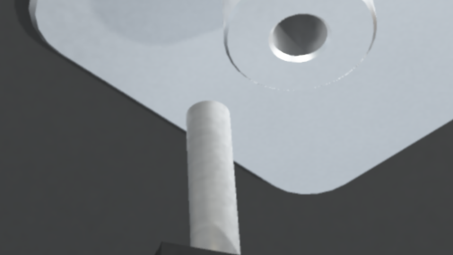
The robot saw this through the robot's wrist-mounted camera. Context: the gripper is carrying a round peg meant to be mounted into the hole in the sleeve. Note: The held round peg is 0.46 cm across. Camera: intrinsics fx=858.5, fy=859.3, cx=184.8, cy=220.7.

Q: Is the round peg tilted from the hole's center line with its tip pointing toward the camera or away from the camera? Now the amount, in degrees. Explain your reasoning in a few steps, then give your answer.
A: If it were straight, the round peg would be seen about 46° from end-on
It's seen about 47° from end-on
Its tail end leans 47 - 46 = 1° away from the camera, so its tip points toward the camera
=> 1° toward
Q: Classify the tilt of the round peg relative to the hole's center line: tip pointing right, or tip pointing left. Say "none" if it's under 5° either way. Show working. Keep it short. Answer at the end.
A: Tip at (207, 115)
10 mm back along its center line: (212, 191)
If it were straight, that would be at (209, 190)
The difference has a component of 2.3 px right
At about 10.19 px/mm, that's 2.3 / 10.19 = 0.2 mm
Its tail end leans asin(0.2 / 10) = 1° that way, so its tip points left
=> none
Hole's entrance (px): (300, 38)
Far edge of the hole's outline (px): (300, 58)
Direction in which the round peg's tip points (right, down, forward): [-0.03, -0.81, 0.59]
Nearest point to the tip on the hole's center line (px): (309, 113)
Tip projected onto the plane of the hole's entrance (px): (205, 40)
